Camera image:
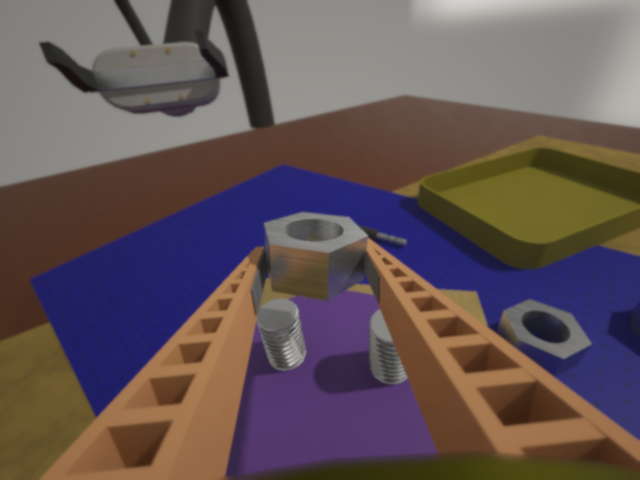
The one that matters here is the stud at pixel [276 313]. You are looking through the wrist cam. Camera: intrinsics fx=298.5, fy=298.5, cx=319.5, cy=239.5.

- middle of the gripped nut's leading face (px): [313, 272]
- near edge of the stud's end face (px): [278, 328]
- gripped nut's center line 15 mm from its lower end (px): [313, 241]
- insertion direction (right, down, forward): [0.09, 0.82, 0.57]
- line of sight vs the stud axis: 43°
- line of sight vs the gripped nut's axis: 60°
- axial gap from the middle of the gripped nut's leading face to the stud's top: 39 mm
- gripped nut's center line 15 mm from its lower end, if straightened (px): [309, 244]
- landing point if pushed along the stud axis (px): [320, 329]

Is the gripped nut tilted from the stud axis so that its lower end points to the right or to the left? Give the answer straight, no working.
left

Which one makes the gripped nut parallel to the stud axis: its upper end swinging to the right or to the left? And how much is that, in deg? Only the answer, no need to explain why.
8° left

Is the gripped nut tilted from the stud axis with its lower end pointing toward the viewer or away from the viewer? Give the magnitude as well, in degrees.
10° toward

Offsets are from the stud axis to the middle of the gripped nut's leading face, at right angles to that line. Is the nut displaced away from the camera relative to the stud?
No

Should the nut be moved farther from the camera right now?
Yes
